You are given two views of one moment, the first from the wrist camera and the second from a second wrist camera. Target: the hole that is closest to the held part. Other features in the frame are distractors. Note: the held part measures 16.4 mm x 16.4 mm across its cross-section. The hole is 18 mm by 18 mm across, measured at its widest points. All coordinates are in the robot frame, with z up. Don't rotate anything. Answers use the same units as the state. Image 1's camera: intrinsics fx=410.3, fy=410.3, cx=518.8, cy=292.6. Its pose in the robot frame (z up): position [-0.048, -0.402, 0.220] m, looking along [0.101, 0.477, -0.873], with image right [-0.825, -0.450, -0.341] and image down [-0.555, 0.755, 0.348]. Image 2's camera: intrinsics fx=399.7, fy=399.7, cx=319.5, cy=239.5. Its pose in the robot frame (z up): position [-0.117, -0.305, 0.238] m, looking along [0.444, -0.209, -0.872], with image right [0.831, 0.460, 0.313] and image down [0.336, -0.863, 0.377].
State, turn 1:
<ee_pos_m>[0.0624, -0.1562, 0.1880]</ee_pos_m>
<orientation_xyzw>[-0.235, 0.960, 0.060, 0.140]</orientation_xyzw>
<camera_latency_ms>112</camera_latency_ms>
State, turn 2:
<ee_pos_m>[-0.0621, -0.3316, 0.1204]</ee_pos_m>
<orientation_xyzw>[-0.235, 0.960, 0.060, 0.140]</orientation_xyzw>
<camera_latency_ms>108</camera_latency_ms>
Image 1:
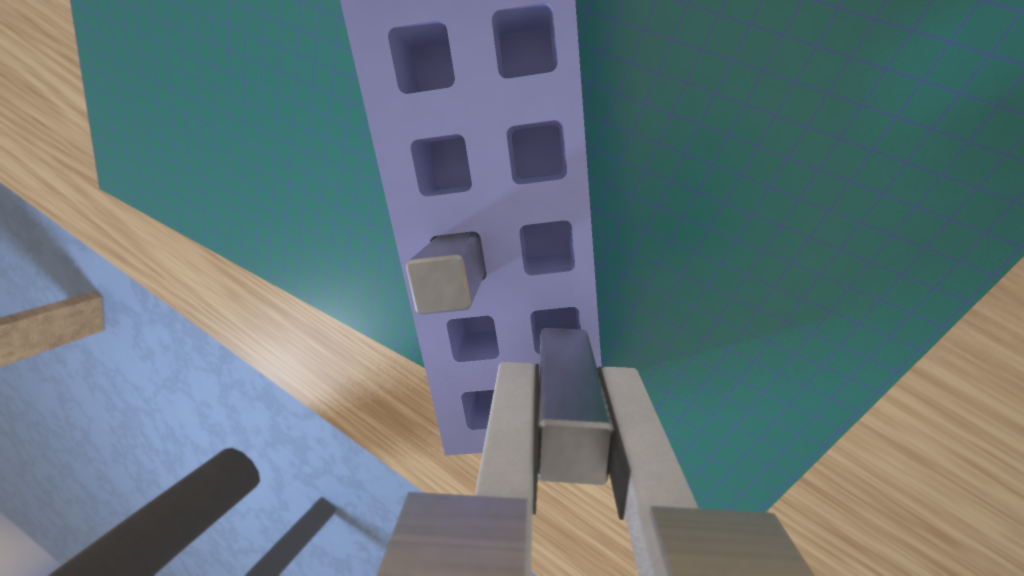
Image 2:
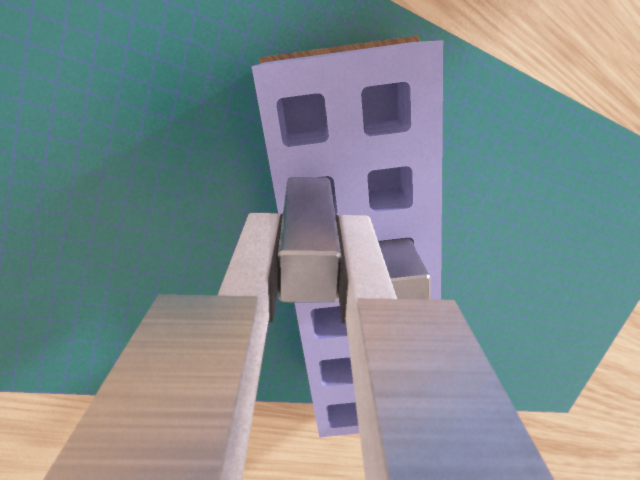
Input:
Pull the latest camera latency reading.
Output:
108 ms
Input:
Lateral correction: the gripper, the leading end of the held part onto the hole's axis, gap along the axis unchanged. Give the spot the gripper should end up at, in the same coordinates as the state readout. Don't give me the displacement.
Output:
[-0.0585, -0.3338, 0.1209]
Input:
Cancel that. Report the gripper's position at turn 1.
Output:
[0.0624, -0.1562, 0.1880]
